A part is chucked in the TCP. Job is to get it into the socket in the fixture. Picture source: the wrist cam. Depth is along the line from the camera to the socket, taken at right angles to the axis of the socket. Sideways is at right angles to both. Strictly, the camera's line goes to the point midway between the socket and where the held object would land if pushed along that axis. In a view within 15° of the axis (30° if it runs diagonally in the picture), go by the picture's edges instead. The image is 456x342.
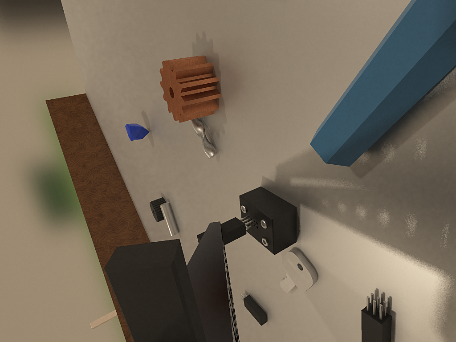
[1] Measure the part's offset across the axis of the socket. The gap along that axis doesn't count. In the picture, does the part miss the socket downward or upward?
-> It misses upward in the picture.
